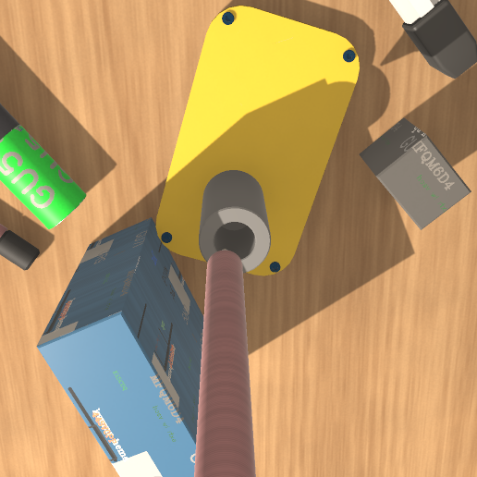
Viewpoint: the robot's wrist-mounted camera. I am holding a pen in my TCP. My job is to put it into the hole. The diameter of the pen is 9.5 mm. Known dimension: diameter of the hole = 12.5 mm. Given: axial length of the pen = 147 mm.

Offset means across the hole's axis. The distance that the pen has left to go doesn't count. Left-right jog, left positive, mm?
-3.0 mm

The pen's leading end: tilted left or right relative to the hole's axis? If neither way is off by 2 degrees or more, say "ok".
ok

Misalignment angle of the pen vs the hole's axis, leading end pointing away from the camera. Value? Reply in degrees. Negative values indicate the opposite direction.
0

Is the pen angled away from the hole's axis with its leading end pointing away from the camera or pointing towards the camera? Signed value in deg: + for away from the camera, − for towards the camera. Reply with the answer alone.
0

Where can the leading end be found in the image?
(224,250)

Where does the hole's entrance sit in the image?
(234,241)

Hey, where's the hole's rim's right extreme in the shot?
(255,241)

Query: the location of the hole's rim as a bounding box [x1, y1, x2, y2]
[214, 222, 255, 260]

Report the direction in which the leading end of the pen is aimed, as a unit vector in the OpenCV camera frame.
[0.00, -0.37, 0.93]

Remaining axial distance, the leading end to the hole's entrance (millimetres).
10.9 mm

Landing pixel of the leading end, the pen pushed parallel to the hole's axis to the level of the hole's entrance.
(224,236)

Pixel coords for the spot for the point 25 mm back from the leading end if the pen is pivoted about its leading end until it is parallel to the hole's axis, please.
(224,288)
